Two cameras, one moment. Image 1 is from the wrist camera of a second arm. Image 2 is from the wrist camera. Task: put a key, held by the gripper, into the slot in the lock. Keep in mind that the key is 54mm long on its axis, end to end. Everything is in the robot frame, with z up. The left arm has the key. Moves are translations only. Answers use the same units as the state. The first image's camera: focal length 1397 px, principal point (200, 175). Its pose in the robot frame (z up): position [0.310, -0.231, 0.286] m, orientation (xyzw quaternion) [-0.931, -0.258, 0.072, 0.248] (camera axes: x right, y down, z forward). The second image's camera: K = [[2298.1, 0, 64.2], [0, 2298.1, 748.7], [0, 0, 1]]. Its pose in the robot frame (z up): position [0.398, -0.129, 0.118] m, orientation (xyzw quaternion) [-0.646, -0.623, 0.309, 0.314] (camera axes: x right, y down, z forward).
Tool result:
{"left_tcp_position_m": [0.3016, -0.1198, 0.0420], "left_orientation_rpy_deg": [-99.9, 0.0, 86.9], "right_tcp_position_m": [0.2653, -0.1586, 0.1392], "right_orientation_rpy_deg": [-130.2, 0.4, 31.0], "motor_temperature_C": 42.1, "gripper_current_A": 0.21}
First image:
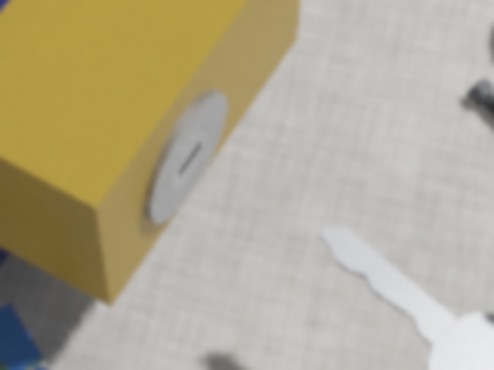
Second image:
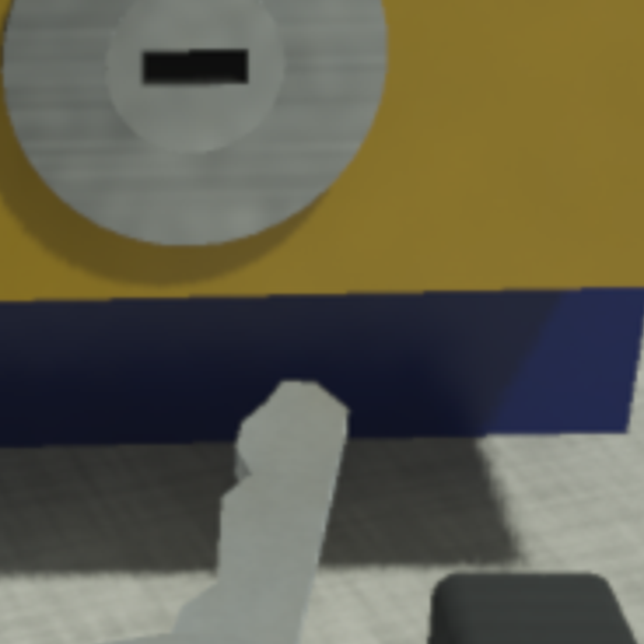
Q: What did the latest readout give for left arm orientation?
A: [-99.9, 0.0, 86.9]
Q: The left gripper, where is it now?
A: [0.3016, -0.1198, 0.0420]
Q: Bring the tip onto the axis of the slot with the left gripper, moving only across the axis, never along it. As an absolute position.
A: [0.3016, -0.1249, 0.0540]
